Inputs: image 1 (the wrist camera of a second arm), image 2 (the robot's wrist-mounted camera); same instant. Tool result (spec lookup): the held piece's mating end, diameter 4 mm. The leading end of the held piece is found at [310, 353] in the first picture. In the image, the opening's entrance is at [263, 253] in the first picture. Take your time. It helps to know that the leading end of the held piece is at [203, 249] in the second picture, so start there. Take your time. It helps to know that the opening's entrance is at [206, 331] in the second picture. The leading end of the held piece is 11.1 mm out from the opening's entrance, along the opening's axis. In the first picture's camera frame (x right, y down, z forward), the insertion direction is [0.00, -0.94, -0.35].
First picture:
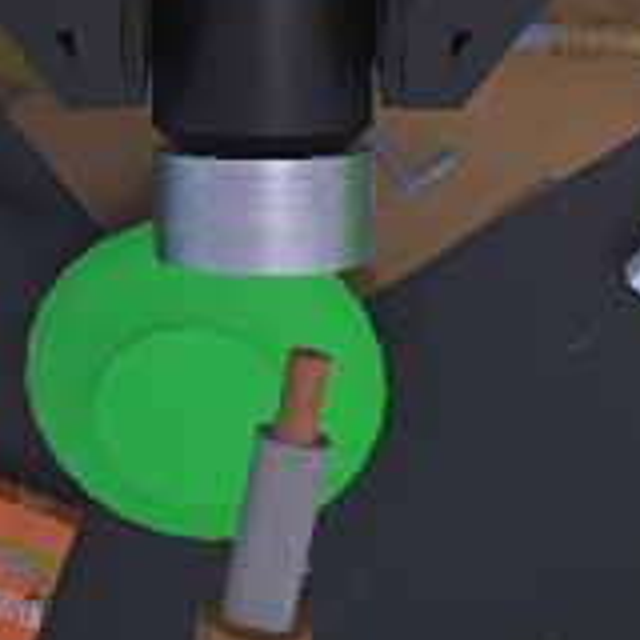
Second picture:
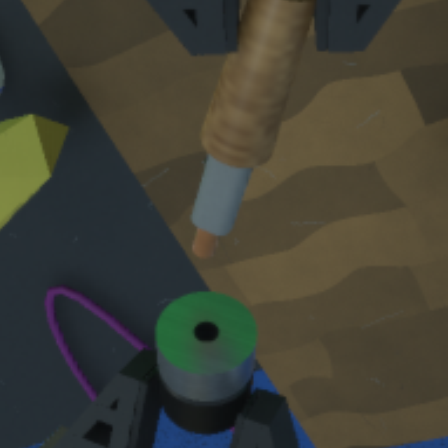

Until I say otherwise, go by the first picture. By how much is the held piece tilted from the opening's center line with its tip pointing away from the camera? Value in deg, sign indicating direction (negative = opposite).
-2
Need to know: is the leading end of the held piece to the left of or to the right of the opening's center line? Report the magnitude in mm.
4.2 mm right
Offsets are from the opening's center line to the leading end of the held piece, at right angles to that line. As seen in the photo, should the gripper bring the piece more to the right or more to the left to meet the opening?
It should bring it more to the left.
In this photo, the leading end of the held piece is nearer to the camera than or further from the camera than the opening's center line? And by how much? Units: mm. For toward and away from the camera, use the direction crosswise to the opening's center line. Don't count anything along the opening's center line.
8.9 mm further
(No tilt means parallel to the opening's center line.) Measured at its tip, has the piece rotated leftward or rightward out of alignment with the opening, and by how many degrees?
Rightward, 10°
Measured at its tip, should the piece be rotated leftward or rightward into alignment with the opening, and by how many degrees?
Leftward, 10°
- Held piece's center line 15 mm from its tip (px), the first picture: [280, 502]
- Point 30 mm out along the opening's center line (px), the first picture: [263, 582]
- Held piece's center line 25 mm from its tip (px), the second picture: [234, 151]
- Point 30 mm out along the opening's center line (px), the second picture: [207, 218]
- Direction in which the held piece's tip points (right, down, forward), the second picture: [-0.24, 0.58, 0.78]
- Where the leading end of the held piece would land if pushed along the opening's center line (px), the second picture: [203, 288]
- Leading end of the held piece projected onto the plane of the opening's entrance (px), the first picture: [311, 234]
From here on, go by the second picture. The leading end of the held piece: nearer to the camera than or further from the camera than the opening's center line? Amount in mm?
9.8 mm further
